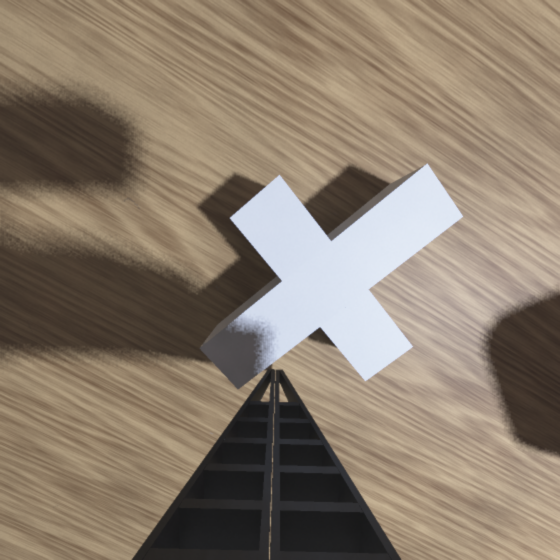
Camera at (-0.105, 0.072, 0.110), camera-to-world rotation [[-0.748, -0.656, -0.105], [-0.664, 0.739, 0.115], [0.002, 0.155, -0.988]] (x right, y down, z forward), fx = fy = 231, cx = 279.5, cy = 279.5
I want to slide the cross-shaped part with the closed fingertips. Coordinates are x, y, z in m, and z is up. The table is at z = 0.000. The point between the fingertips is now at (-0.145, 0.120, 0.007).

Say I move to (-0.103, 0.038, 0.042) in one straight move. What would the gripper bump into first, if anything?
The cross-shaped part

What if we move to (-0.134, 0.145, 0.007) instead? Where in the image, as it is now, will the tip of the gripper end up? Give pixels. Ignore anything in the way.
(224, 396)

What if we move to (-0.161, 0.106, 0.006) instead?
(319, 373)
